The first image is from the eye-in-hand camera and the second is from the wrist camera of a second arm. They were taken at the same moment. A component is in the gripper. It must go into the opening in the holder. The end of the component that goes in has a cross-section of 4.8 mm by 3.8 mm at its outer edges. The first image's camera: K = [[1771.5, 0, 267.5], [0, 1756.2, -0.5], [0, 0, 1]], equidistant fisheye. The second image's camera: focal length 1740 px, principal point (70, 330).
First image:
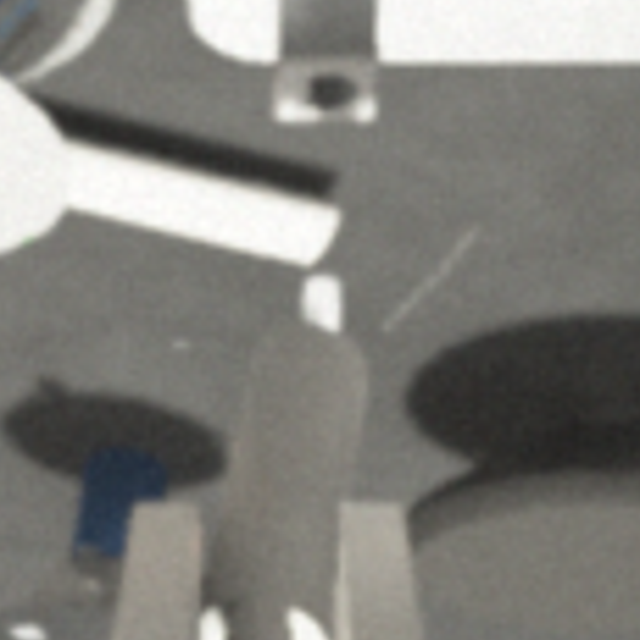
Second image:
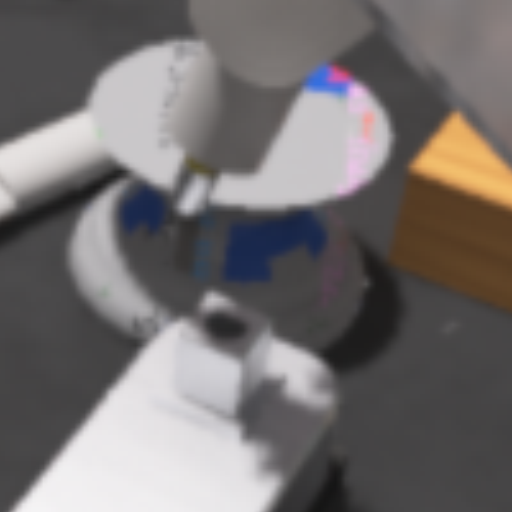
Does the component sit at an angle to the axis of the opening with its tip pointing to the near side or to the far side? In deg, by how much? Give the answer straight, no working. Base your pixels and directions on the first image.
Far side, 15 degrees

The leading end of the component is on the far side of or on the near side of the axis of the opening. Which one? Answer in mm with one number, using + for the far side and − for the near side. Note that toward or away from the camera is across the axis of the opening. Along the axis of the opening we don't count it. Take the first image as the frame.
7.1

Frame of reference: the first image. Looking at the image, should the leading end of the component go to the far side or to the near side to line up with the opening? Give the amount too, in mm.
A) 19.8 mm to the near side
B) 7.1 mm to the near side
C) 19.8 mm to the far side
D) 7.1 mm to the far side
B

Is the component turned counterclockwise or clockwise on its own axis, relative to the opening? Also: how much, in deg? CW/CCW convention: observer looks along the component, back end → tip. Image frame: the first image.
Can't tell exactly from this view: somewhere between 19 degrees clockwise and 13 degrees counterclockwise. I'd look again from closer, or from another side.

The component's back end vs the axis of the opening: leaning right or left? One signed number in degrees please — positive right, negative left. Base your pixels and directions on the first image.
-8

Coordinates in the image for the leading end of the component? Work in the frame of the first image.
(323, 295)

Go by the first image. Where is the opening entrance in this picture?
(327, 92)

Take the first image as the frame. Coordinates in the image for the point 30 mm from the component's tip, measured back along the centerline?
(273, 576)

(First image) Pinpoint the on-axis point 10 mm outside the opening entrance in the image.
(329, 187)

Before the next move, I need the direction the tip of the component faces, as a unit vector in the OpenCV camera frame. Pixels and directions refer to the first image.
[0.15, -0.59, 0.79]

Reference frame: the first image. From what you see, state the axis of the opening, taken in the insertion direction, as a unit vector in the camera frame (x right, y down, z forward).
[0.00, -0.78, 0.62]

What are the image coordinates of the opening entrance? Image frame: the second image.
(226, 324)

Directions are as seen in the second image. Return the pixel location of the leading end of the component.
(185, 199)

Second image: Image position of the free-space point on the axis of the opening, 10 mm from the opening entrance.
(232, 265)

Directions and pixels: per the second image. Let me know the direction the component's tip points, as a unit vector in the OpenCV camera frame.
[-0.31, 0.67, 0.68]

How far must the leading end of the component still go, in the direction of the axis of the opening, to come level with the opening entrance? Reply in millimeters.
16.7 mm

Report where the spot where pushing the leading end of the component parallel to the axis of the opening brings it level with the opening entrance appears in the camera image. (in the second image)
(177, 301)

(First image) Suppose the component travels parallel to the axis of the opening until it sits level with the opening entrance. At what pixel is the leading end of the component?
(320, 136)
